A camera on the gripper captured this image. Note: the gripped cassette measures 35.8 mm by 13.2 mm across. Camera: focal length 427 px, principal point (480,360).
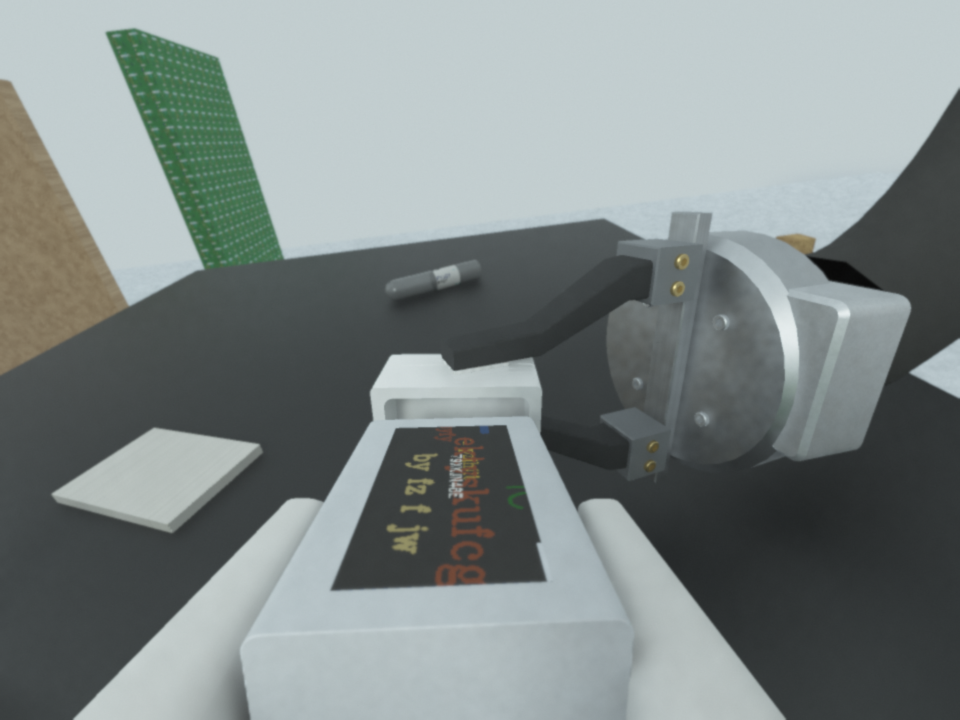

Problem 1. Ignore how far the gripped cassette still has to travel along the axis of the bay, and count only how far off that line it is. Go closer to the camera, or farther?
Farther.
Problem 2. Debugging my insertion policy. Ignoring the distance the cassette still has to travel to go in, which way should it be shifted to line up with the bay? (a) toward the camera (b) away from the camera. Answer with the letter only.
b
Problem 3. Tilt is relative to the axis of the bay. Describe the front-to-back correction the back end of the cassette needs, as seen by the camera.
Leaning away from the camera
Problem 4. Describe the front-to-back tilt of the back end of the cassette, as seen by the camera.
Leaning toward the camera
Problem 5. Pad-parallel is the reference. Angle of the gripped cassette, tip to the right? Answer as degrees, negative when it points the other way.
-3
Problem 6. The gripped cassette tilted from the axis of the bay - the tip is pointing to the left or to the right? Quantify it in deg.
Left, 2°
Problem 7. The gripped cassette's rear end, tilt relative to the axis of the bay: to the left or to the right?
Right
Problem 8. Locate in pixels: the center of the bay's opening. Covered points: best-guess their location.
(457,423)
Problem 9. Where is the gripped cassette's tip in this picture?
(452,446)
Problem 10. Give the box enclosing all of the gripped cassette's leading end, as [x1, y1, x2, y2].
[367, 415, 534, 477]
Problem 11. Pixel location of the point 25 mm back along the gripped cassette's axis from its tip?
(449,509)
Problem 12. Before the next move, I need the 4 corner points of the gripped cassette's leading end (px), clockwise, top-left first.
(367,420), (534,415), (533,472), (371,477)
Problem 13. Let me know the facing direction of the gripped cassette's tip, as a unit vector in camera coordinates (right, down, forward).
[-0.05, -0.21, 0.98]
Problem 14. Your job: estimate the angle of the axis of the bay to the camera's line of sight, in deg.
30°
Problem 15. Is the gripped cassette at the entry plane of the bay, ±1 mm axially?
No
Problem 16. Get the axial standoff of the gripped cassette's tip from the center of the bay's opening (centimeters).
1.72 cm
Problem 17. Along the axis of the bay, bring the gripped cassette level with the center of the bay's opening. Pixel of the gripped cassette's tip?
(457,409)
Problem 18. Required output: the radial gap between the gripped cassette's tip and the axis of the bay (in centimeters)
0.41 cm
